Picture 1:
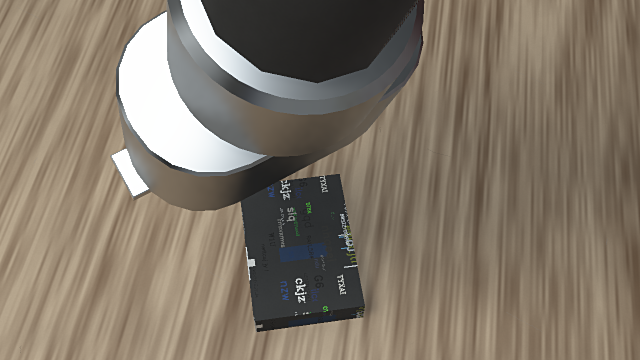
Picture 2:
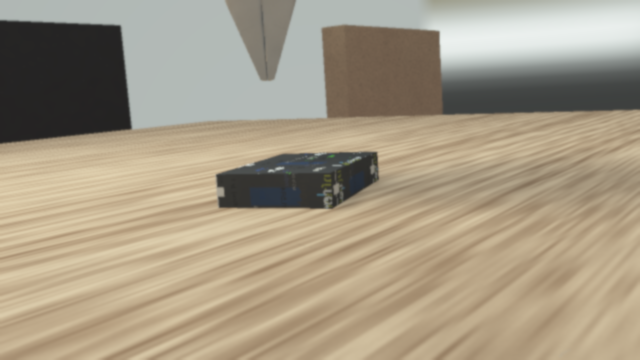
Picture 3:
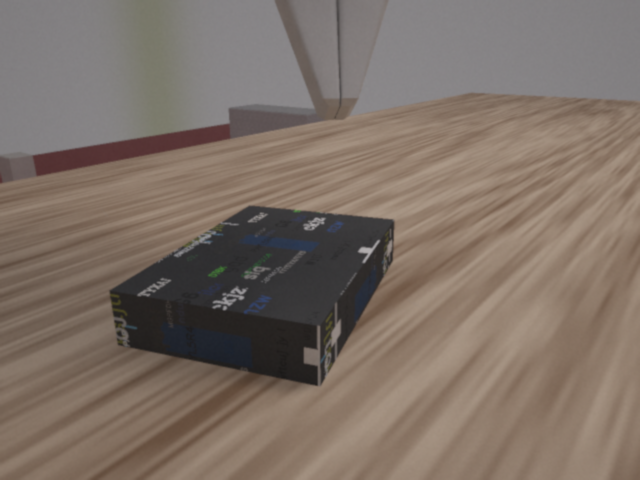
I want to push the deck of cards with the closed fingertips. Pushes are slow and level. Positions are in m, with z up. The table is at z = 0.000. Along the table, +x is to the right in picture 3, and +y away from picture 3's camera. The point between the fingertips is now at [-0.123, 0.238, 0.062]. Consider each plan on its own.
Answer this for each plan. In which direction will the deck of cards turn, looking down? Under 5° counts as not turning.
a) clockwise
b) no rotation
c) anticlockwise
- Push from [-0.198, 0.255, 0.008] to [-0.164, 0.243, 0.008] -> c
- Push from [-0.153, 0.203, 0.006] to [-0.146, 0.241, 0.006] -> b
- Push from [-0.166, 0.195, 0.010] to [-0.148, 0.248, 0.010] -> b
